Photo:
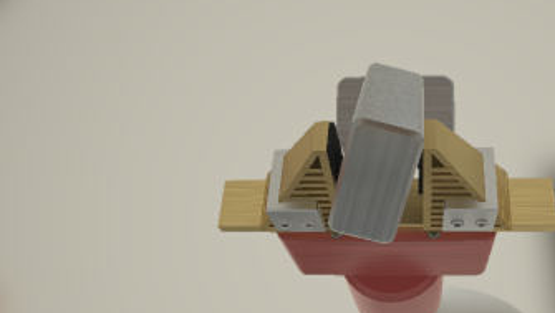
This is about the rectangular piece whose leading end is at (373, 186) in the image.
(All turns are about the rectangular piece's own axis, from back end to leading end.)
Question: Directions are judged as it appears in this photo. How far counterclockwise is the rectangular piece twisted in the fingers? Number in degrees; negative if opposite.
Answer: -16

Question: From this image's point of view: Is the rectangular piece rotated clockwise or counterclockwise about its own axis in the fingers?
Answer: Clockwise
